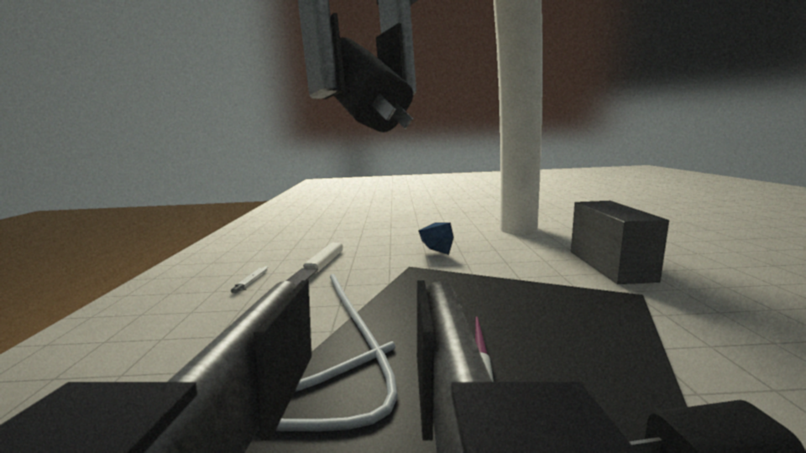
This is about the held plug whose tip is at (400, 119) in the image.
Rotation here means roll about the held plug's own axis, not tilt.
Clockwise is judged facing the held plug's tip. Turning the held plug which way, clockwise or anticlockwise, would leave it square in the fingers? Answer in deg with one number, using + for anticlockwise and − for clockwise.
23
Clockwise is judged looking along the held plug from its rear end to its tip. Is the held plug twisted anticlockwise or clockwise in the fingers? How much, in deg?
Anticlockwise, 23°
